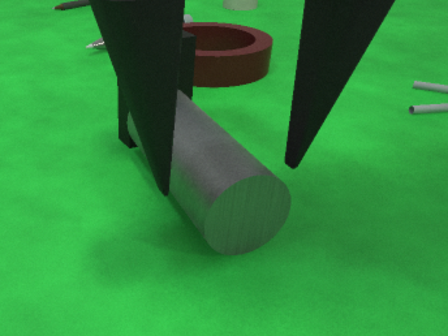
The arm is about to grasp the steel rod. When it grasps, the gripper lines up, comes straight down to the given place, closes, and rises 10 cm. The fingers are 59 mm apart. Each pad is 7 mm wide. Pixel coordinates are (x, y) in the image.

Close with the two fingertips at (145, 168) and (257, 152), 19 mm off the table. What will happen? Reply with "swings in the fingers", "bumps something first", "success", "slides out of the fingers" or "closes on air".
success
